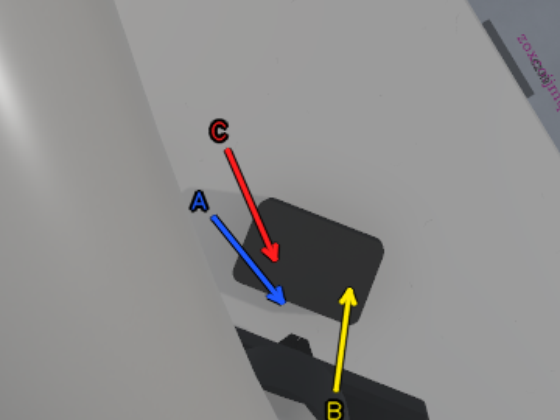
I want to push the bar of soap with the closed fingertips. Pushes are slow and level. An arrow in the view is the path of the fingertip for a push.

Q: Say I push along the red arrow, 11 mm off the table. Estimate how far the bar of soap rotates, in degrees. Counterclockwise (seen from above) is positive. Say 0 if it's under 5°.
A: 17
